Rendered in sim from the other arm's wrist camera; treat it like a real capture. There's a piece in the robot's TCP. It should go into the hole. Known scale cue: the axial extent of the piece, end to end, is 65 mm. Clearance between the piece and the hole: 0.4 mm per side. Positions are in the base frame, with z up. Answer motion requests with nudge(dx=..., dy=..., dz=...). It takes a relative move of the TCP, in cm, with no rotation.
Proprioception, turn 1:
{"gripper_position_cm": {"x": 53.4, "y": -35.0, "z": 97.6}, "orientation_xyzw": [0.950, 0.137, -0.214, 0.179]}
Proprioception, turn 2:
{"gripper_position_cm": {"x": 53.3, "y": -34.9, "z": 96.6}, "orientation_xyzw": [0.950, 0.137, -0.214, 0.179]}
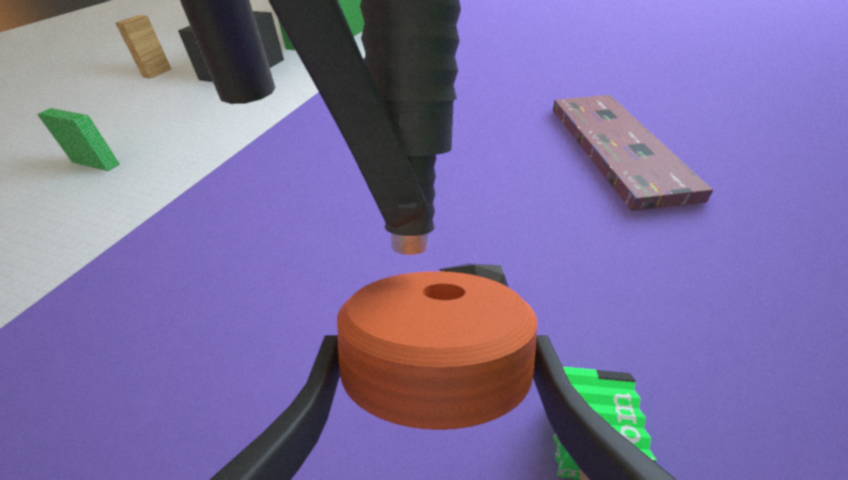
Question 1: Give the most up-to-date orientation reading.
[0.950, 0.137, -0.214, 0.179]
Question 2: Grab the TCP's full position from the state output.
{"x": 53.3, "y": -34.9, "z": 96.6}
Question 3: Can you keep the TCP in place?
nudge(dx=0.0, dy=0.0, dz=0.0)
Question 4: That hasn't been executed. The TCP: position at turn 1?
{"x": 53.4, "y": -35.0, "z": 97.6}
